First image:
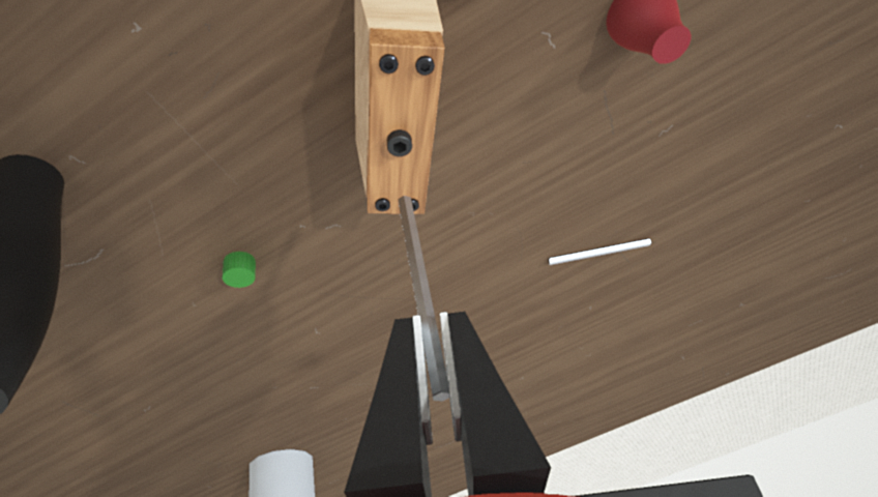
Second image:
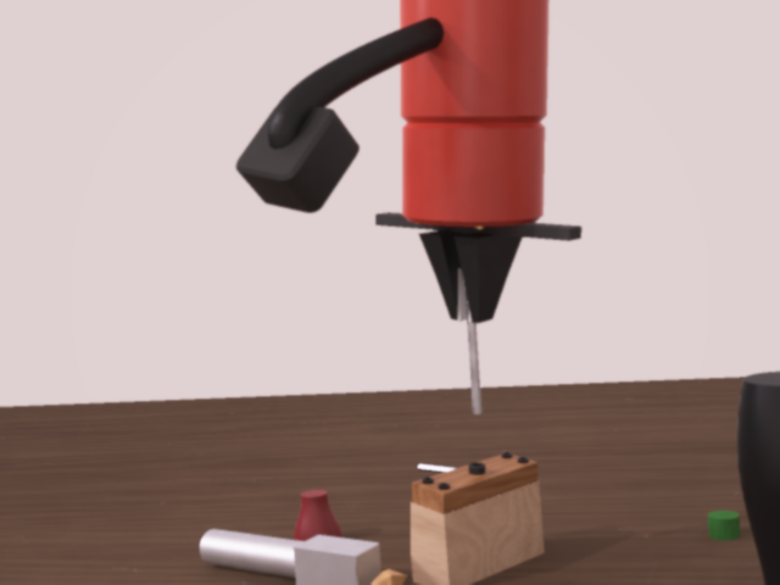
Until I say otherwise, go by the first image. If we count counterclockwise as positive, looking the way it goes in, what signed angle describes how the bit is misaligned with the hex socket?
9°
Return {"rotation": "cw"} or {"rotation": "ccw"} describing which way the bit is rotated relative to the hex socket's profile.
{"rotation": "ccw"}
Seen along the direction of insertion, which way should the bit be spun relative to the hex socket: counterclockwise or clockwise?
It should be spun clockwise.
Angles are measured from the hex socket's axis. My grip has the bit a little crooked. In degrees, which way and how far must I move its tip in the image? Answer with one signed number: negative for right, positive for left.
-4°
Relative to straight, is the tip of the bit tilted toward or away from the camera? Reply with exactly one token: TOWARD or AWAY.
AWAY
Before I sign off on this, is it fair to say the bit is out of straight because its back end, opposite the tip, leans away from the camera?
No
